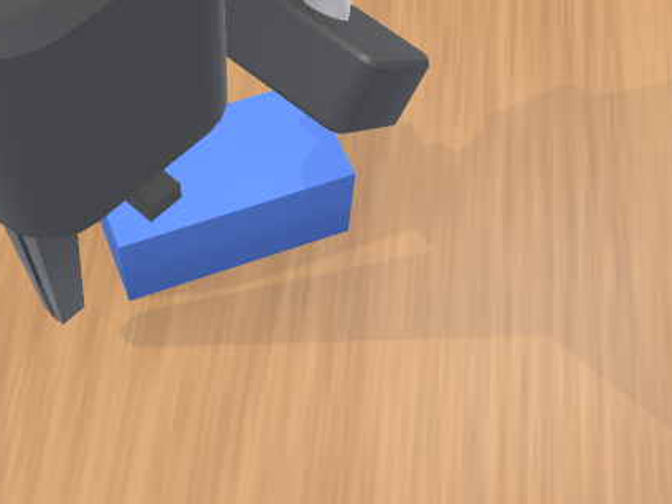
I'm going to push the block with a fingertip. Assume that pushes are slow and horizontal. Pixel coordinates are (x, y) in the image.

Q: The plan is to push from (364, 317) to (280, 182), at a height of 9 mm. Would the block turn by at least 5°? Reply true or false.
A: true
